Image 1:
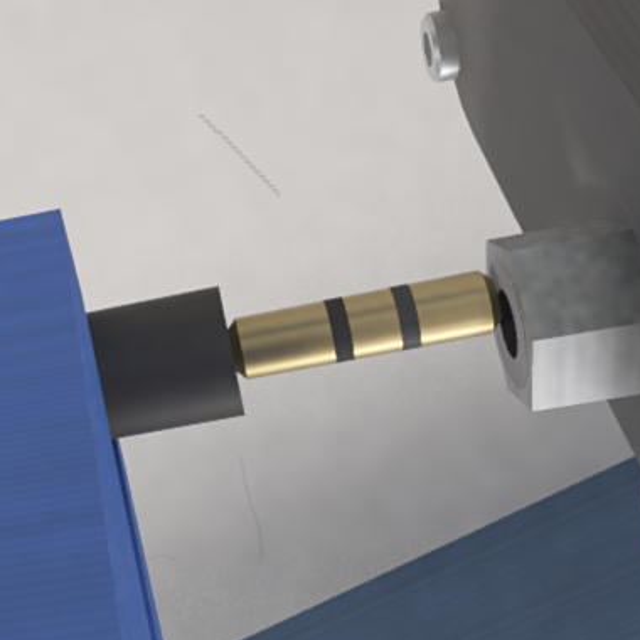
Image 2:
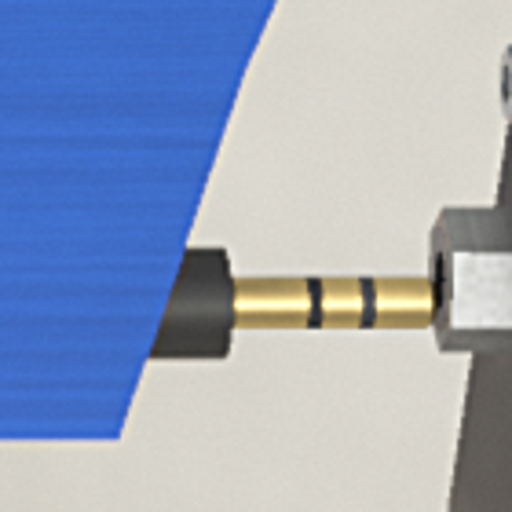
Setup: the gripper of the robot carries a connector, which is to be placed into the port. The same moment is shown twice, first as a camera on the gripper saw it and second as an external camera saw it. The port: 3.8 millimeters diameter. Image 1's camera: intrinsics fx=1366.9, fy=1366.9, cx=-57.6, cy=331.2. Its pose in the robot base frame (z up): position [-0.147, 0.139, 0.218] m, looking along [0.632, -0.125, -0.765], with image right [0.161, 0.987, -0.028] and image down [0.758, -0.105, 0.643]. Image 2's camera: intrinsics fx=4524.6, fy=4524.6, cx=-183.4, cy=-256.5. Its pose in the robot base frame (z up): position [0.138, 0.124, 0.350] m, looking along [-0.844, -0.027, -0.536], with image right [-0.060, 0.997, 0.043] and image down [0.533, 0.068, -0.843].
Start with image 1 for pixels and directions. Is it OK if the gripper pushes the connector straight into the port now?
No. Shift the connector 1 mm toward the bottom of the picture and 1 mm toward the viewer. Then push it straight in.
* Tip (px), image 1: [494, 300]
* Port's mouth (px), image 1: [508, 323]
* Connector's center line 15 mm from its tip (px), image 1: [214, 353]
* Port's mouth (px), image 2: [440, 279]
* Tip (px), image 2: [434, 301]
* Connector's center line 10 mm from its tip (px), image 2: [284, 302]
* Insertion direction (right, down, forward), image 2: [1.00, 0.02, 0.05]
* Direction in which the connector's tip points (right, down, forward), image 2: [1.00, 0.00, 0.07]
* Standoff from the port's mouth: 0 mm
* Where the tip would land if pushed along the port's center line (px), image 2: [436, 301]
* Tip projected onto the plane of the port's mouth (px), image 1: [497, 299]
